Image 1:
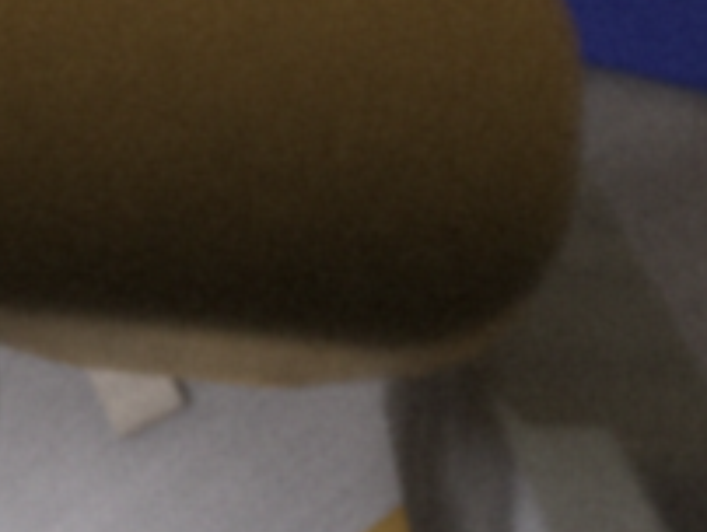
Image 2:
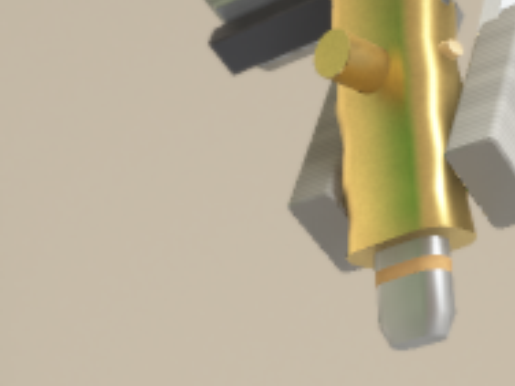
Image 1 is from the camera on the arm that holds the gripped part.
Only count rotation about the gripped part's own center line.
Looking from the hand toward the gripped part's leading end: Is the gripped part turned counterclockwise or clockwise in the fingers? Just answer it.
Clockwise

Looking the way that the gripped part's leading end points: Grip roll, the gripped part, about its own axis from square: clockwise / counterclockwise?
Clockwise

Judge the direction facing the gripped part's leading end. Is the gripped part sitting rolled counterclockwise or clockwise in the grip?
Counterclockwise
